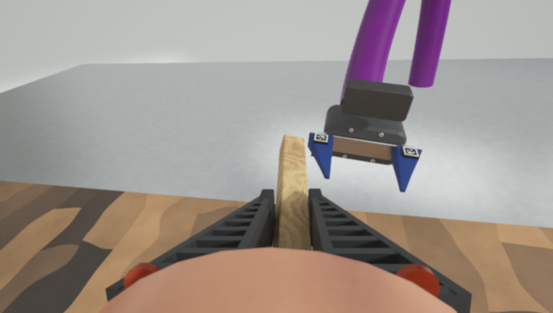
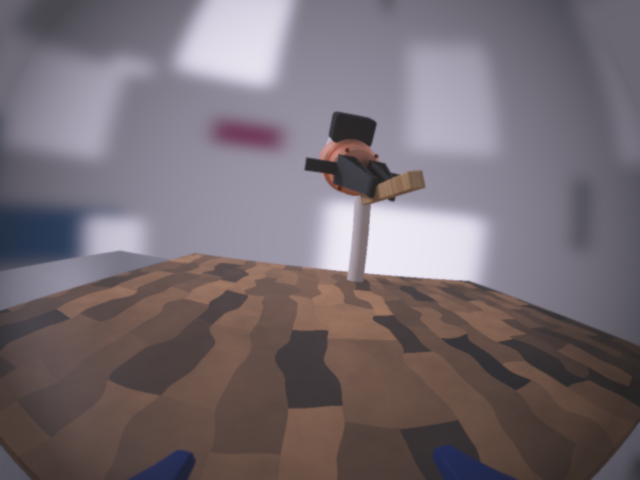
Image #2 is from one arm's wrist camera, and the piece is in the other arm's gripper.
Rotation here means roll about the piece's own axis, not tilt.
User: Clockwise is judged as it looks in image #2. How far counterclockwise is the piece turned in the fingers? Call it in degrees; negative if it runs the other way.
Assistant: 16
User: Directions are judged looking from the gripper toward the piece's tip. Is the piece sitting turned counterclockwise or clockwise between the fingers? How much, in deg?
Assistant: clockwise, 16°
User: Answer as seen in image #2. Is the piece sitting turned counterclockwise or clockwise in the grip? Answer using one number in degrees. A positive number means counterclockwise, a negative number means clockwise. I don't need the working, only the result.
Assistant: 16
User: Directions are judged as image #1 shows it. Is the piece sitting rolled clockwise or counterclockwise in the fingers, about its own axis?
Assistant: clockwise
